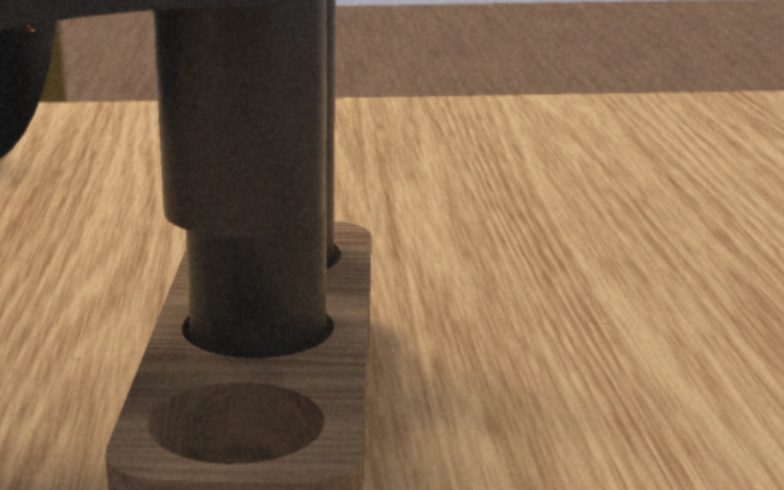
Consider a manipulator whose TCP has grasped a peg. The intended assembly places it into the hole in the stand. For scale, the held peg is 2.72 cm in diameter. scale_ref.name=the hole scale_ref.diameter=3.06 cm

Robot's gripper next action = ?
Move the peg 2.3 mm left and 10.8 mm to the near side. Then slide it straight in.
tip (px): [243, 209]
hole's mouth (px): [236, 420]
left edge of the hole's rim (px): [148, 423]
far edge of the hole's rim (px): [235, 382]
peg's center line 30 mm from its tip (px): [239, 29]
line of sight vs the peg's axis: 71.4 degrees
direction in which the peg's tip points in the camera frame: [0.01, 0.90, 0.43]
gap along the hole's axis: 34.6 mm
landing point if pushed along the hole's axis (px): [248, 392]
